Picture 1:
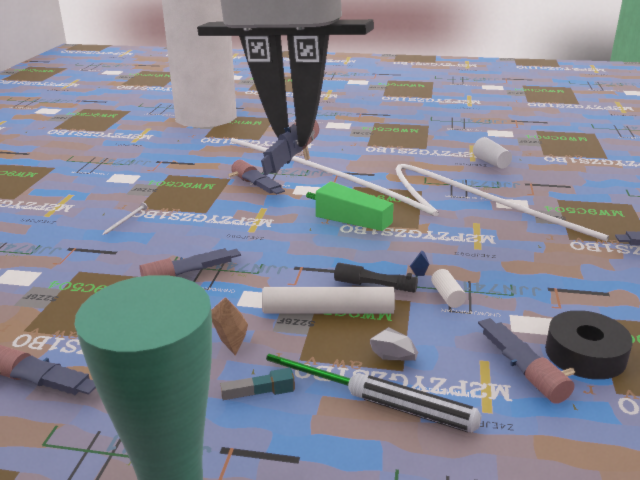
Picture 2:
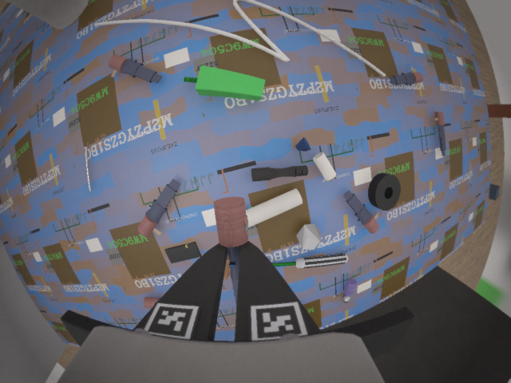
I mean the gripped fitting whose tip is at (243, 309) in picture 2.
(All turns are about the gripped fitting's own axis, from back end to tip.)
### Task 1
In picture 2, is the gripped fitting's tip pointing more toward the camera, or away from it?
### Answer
Away
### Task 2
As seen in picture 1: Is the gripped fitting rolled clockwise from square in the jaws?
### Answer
No
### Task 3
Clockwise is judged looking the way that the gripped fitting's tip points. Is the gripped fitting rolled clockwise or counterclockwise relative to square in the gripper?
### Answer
Clockwise
